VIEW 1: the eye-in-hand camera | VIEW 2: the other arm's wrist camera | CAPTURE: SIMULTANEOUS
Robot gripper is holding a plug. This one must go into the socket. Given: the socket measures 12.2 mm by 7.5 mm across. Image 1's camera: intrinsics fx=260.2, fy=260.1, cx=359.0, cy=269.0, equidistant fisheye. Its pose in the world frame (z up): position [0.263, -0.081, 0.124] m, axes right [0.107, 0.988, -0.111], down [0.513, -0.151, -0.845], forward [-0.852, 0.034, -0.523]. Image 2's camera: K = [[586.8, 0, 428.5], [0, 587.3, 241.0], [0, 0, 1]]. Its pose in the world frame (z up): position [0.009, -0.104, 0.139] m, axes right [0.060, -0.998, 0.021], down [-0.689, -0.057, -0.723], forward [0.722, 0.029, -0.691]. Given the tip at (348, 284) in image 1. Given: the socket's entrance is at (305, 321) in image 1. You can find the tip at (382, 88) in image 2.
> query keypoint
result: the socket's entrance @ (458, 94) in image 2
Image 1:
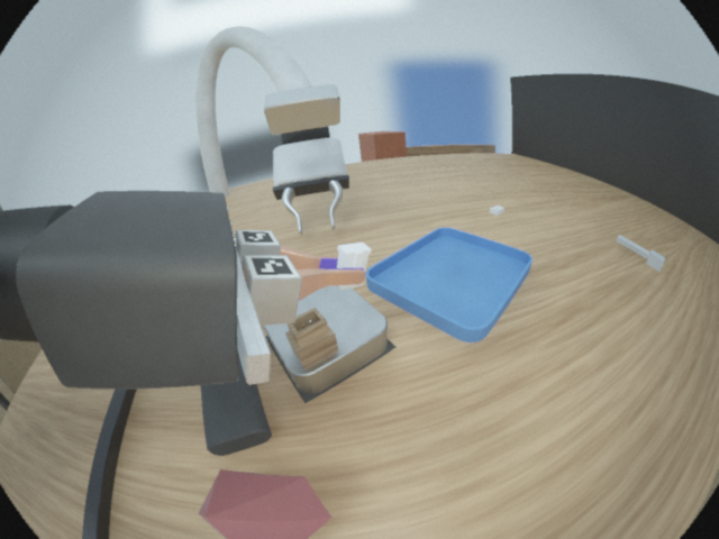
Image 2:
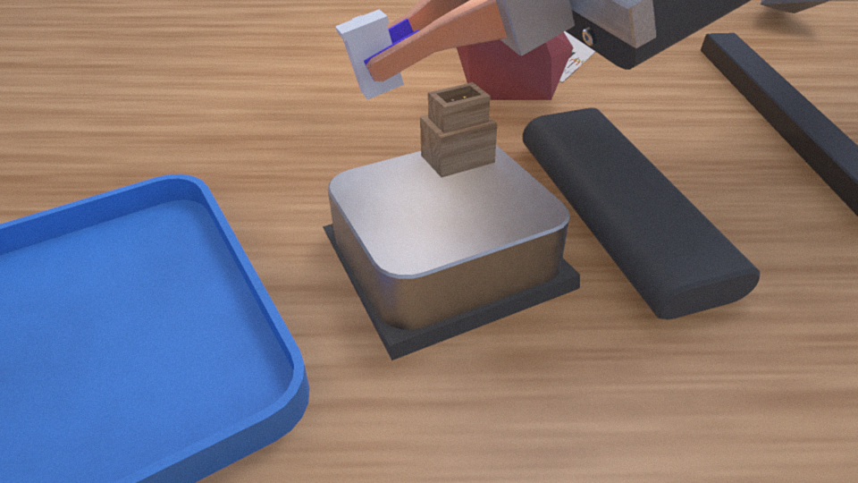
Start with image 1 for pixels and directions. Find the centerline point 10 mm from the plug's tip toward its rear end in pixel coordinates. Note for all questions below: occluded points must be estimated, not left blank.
(351, 266)
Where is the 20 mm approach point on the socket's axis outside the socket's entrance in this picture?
(296, 287)
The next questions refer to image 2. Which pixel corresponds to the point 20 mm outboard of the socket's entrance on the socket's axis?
(459, 29)
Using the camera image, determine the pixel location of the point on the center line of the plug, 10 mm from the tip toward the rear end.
(372, 55)
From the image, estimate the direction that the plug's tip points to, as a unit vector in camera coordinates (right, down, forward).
[0.24, 0.73, 0.64]
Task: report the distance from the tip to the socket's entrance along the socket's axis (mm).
7.9
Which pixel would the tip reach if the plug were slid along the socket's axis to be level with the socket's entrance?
(384, 113)
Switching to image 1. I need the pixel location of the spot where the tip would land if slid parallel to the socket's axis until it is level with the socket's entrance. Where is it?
(350, 296)
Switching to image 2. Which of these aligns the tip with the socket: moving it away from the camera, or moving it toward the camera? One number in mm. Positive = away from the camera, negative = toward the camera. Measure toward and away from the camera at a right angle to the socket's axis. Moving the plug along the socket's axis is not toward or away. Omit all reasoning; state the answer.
11.8
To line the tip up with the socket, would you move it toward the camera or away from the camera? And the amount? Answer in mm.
11.8 mm away
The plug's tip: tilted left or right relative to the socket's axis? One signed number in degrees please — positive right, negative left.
13
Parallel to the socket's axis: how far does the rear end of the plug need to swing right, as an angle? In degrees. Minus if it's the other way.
13
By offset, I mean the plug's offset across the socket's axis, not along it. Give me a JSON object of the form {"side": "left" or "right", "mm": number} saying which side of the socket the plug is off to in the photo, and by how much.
{"side": "left", "mm": 22.8}
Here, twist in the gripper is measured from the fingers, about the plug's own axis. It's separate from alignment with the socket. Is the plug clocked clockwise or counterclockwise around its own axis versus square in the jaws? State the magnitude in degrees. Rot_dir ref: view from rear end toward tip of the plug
2° counterclockwise
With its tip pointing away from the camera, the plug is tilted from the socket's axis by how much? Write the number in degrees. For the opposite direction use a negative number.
1
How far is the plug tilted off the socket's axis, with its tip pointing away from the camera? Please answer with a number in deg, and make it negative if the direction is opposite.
1
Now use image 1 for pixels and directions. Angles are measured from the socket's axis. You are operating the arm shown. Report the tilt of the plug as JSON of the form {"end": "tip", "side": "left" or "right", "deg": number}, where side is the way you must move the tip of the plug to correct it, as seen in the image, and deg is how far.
{"end": "tip", "side": "right", "deg": 13}
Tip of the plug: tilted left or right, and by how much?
Left by 13°
